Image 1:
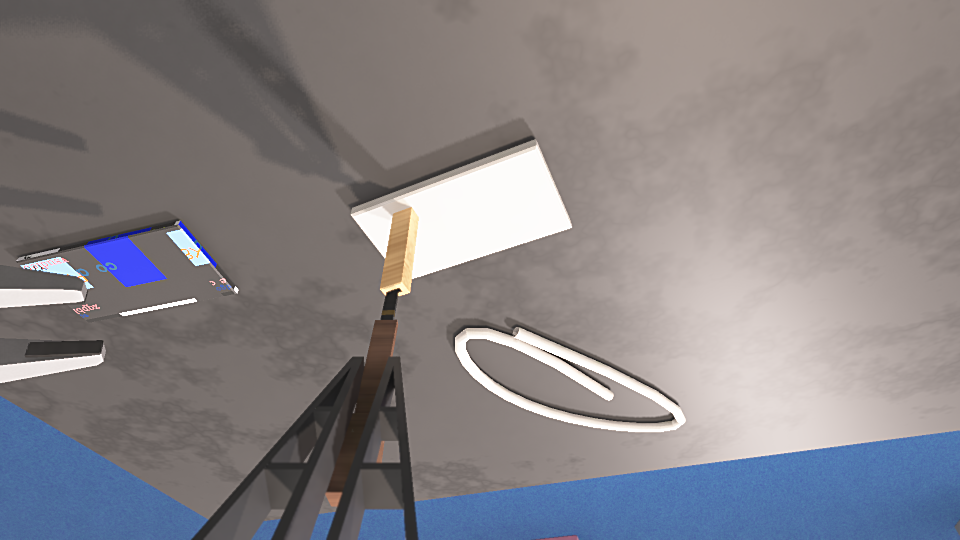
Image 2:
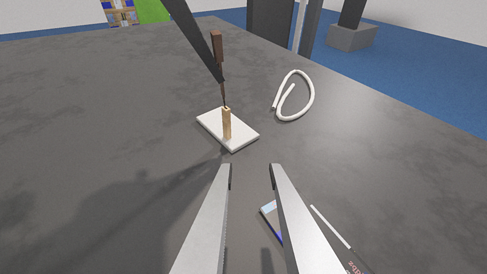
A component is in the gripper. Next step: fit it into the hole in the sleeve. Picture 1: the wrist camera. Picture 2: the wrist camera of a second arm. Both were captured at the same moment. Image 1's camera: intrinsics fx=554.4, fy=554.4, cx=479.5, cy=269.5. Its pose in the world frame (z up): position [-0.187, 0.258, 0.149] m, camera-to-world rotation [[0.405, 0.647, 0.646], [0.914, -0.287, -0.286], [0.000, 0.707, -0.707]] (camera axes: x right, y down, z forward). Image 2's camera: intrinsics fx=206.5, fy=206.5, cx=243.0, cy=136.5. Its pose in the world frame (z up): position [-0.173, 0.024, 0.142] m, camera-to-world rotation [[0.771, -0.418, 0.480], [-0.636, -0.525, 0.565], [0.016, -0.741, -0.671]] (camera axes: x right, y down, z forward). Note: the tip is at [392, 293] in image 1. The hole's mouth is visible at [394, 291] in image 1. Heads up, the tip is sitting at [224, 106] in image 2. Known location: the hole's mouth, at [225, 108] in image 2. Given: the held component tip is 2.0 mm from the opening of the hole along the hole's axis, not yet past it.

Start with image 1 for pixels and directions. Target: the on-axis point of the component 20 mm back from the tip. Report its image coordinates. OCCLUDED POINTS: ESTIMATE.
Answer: [383, 337]

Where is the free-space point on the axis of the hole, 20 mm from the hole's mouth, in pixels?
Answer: [388, 337]

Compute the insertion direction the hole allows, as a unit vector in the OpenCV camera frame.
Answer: [0.00, -0.71, 0.71]

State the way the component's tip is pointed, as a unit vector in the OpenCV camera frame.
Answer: [0.02, -0.66, 0.75]

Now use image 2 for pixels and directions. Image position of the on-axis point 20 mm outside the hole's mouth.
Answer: [225, 91]

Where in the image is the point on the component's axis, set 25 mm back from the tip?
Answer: [222, 85]

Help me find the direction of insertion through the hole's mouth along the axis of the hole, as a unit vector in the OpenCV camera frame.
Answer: [-0.02, 0.74, 0.67]

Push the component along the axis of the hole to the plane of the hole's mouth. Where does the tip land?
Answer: [224, 108]

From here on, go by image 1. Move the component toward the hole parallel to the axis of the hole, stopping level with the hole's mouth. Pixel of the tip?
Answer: [393, 288]

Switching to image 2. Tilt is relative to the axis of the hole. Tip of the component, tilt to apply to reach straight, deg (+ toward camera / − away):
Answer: 1.9°

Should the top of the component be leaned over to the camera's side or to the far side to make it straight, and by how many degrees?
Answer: To the far side, 1.9 degrees.

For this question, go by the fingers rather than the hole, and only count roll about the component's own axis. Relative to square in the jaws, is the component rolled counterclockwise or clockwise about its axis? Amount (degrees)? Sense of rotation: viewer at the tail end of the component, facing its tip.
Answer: Hard to tell from this view: somewhere between 17.0° clockwise and 13.0° counterclockwise. I'd look again from closer, or from another side.

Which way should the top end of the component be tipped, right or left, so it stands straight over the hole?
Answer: It should be tipped right.

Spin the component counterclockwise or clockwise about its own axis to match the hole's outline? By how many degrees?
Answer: Can't tell exactly from this view: somewhere between 0.0° and 29.0° counterclockwise. A closer look or another angle would help.
